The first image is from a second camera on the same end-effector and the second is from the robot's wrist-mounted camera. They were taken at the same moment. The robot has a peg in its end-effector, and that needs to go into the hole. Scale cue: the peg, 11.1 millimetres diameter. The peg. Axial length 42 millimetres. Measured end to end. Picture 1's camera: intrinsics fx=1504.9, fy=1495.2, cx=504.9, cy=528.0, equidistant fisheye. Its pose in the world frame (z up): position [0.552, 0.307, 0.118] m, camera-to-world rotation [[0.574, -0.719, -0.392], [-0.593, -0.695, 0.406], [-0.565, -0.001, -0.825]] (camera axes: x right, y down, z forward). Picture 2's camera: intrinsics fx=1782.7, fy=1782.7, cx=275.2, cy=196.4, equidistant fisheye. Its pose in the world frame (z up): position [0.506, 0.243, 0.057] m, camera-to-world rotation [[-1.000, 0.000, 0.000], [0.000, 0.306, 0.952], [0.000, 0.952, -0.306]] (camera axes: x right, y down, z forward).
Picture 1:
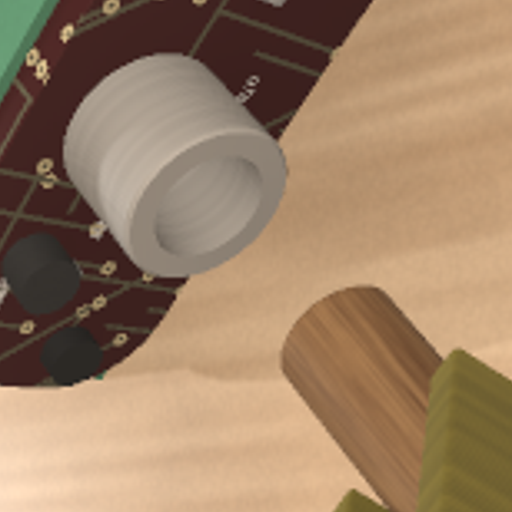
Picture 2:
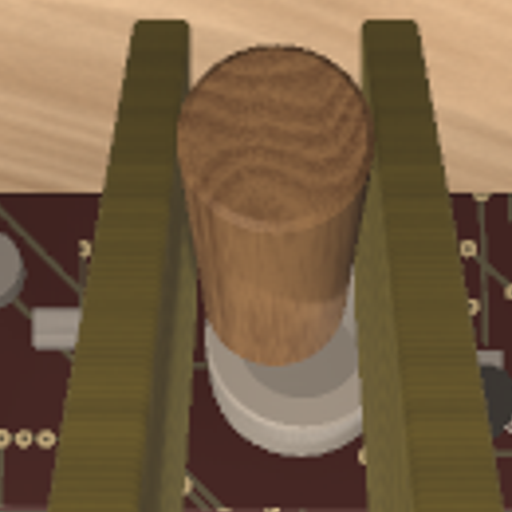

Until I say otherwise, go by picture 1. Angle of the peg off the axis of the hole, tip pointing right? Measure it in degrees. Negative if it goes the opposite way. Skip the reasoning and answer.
1.0
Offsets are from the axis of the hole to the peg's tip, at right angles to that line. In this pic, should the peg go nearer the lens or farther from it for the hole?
Farther
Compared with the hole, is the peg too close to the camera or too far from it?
Too close
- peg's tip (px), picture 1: (334, 333)
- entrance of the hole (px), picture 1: (209, 207)
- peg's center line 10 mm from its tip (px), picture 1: (397, 410)
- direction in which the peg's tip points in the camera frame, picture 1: [-0.57, -0.70, 0.44]
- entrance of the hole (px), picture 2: (302, 334)
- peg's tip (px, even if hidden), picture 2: (275, 297)
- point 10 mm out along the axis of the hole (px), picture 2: (304, 307)
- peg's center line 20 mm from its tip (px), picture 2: (275, 233)
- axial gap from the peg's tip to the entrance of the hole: 23 mm
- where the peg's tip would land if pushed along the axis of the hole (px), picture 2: (275, 360)
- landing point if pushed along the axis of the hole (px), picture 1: (204, 182)
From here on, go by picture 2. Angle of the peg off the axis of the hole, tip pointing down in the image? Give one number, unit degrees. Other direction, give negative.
-2.1
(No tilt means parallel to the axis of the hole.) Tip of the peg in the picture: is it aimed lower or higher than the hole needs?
higher
